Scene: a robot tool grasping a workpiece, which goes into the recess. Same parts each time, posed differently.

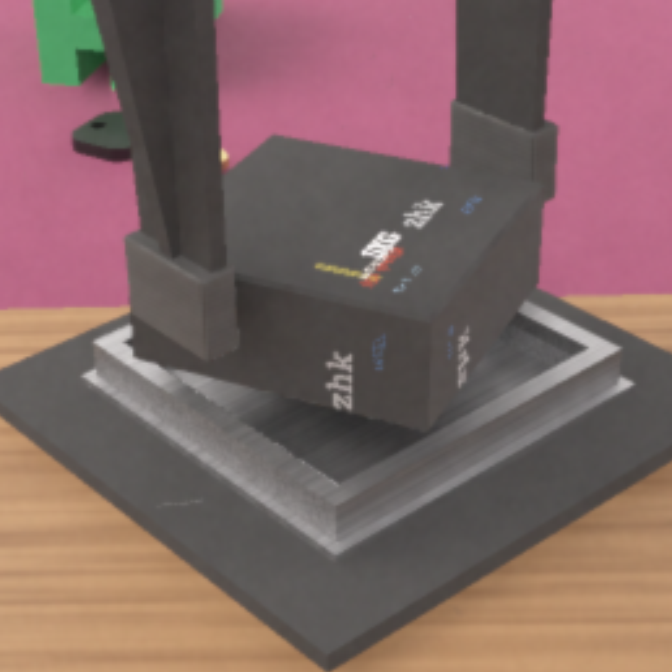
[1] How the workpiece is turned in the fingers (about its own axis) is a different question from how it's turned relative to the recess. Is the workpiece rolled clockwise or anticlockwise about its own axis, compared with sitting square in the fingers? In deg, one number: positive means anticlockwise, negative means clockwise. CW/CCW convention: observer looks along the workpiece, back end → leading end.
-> +24

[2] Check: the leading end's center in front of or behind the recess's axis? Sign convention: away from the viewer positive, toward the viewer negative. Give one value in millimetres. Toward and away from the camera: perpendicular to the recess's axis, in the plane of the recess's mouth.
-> +2

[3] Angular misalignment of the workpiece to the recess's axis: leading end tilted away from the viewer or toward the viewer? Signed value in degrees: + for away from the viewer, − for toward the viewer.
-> -2

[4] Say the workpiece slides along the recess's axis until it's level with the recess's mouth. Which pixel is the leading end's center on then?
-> [342, 338]

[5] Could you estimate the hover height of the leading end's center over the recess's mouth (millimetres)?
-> 4 mm

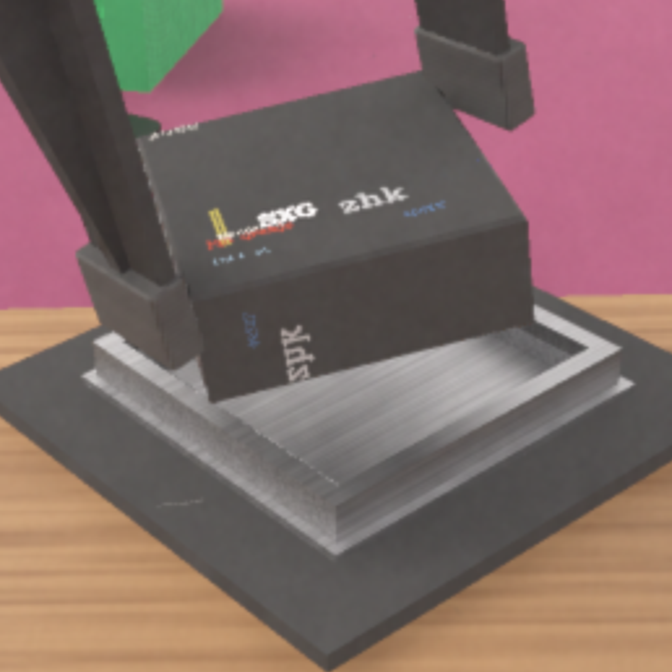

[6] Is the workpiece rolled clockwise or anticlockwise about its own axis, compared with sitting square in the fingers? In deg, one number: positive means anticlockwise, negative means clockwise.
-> -28

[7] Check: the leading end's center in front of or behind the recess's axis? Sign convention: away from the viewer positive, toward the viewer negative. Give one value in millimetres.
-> 0

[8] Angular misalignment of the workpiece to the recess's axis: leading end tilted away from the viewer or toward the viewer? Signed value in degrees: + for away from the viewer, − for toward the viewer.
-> +5

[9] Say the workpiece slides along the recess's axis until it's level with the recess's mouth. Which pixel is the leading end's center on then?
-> [335, 344]

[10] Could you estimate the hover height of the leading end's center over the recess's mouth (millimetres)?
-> 15 mm

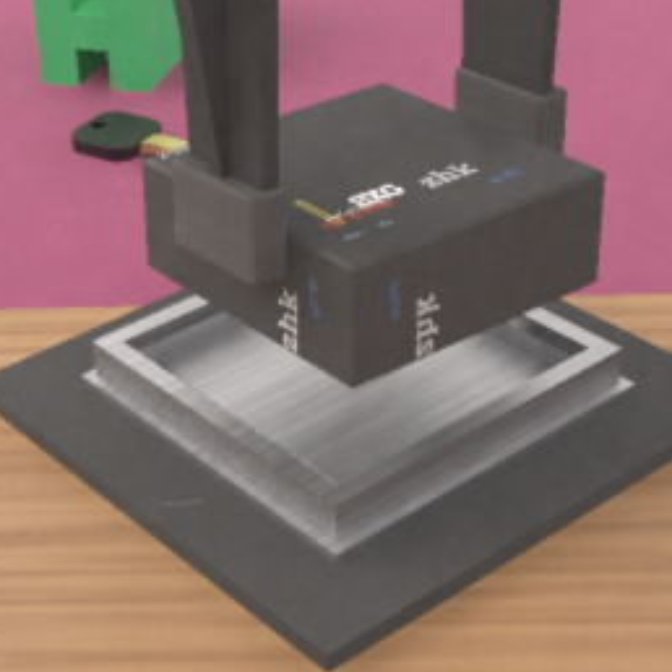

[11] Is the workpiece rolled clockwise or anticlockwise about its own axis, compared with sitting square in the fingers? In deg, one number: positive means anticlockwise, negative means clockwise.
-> 0

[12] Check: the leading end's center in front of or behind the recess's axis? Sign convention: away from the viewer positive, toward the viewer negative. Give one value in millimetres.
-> -3

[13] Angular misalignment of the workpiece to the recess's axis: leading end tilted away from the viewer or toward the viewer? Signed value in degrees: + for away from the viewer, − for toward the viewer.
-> -3

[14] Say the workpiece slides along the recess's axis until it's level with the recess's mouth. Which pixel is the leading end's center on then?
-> [370, 354]

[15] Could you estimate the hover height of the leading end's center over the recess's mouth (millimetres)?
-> 16 mm

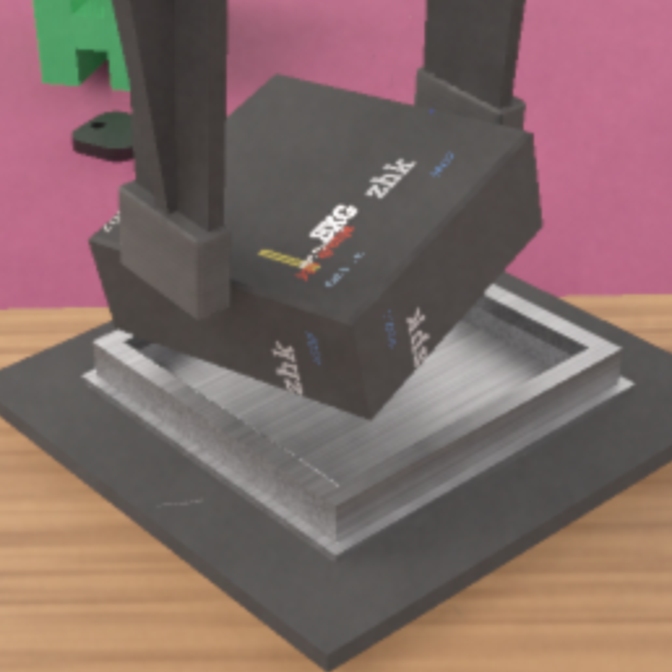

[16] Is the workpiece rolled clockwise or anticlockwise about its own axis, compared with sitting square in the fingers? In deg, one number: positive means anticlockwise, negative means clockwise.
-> +13

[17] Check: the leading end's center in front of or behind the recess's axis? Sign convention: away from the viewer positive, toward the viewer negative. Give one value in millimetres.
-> +2

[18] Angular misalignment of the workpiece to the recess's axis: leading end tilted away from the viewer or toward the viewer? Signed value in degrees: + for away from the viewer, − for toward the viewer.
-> +8

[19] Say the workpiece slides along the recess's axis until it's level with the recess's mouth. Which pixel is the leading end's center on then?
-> [331, 340]

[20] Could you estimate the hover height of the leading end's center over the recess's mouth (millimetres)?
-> 13 mm

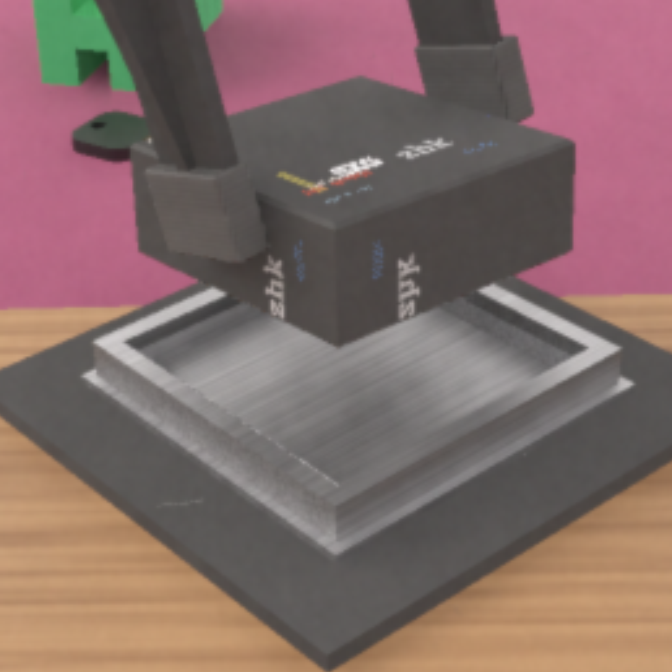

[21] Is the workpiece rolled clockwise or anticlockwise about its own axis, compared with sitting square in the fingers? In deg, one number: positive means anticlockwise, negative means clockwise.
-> 0

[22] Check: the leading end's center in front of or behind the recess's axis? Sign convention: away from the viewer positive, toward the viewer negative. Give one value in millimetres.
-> +8

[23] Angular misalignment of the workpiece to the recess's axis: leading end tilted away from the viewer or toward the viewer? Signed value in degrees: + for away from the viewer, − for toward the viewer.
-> -6

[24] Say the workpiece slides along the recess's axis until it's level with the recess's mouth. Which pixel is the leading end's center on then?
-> [353, 323]

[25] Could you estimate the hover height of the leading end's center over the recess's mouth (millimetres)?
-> 15 mm

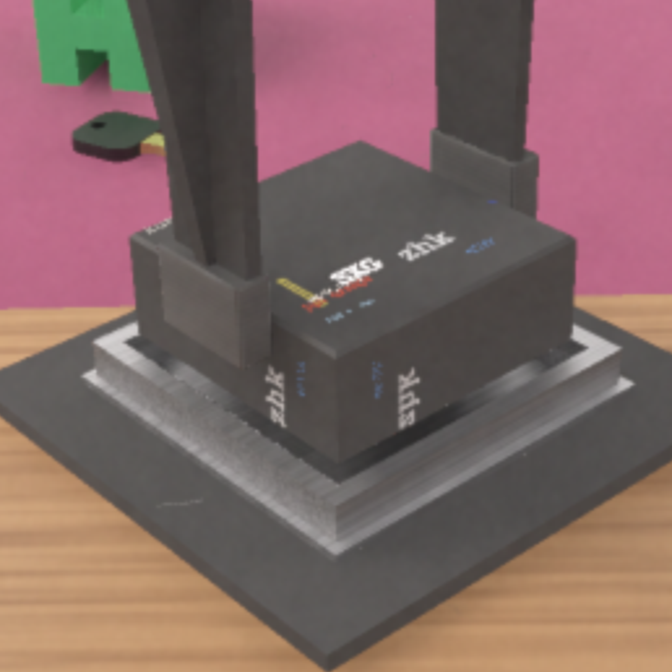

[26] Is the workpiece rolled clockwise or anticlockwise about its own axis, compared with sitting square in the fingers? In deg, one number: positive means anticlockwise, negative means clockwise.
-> 0

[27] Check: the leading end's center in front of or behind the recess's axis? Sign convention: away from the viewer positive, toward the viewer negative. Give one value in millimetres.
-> 0

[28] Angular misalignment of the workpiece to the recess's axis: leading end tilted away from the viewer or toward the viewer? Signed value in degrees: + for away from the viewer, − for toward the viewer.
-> 0

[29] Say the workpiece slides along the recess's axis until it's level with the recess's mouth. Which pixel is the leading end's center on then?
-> [352, 344]

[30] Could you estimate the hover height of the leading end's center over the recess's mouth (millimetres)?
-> 1 mm

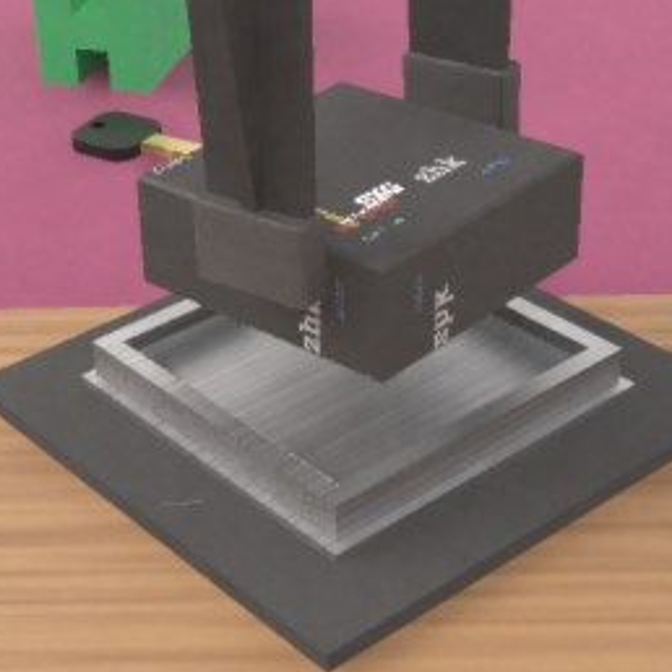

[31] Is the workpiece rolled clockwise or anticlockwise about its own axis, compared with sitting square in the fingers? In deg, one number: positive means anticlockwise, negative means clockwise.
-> -7

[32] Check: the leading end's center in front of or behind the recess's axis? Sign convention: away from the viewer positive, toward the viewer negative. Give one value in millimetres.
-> +6

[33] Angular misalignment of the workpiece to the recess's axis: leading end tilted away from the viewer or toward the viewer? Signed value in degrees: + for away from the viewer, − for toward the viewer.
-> -2

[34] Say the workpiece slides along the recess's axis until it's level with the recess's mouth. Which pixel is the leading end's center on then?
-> [362, 328]

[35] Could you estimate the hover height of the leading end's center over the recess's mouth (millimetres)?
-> 12 mm

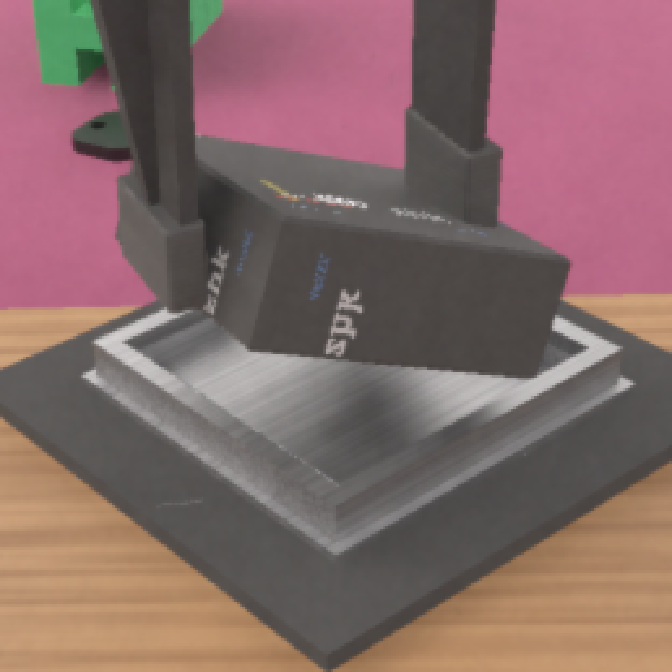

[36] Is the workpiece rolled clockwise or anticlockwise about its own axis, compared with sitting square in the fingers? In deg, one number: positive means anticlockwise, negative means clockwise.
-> +1

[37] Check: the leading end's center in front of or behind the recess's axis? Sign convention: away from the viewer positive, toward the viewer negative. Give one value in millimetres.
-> -10

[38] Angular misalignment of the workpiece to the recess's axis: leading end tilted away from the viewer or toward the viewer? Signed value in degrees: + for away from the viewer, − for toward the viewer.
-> -17

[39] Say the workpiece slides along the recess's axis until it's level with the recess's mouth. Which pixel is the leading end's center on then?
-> [319, 374]

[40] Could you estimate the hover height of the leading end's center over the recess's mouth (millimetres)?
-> 14 mm
